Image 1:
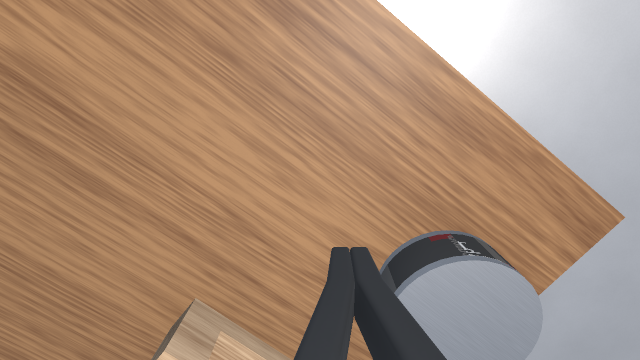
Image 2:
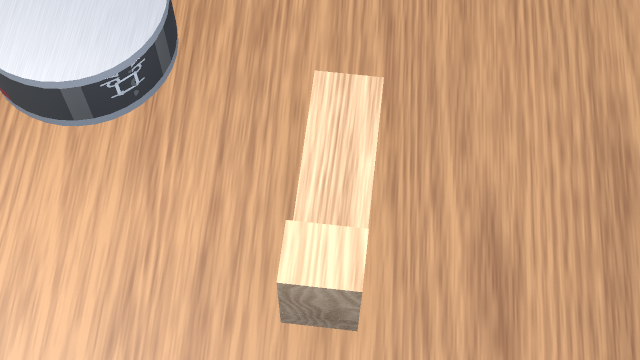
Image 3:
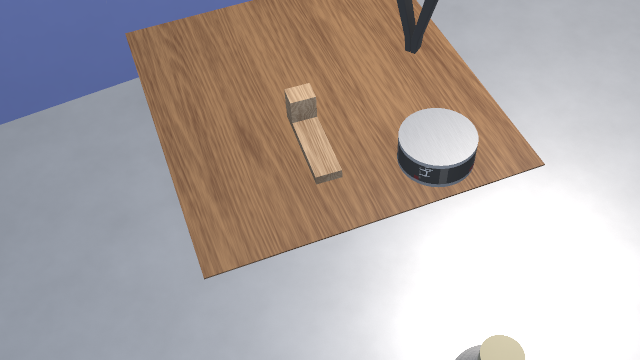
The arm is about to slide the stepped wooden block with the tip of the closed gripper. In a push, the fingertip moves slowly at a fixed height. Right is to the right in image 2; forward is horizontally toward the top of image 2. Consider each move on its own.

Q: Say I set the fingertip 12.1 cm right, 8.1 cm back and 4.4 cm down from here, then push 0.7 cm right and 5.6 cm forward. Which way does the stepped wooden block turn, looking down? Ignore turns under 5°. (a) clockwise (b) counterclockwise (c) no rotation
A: c

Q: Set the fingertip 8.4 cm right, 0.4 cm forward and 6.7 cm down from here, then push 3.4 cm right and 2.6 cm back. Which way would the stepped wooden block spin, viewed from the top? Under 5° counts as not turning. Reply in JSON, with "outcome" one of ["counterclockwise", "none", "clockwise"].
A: {"outcome": "counterclockwise"}

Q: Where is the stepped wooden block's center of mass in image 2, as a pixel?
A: (330, 220)

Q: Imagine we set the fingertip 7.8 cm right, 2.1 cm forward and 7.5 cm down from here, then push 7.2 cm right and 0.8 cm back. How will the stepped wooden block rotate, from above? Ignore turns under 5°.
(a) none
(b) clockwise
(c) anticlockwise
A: b

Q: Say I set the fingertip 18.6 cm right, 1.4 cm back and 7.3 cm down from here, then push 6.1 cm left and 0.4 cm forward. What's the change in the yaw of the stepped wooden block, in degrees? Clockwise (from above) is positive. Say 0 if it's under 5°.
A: 24

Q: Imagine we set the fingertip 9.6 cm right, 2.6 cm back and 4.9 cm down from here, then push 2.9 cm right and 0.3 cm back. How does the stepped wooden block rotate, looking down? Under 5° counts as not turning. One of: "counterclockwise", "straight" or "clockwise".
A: counterclockwise

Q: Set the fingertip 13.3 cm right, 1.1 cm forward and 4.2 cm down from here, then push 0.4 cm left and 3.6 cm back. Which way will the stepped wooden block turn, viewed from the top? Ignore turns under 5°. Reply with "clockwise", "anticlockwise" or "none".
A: none

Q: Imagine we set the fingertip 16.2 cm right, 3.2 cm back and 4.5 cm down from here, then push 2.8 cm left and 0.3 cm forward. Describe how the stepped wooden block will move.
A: It slides, and turns clockwise by about 15° (seen from above).

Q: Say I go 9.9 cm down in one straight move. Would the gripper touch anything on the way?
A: Yes

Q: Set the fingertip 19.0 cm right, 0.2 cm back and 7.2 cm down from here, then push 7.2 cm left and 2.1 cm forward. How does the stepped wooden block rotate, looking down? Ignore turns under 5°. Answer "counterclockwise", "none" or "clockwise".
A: counterclockwise
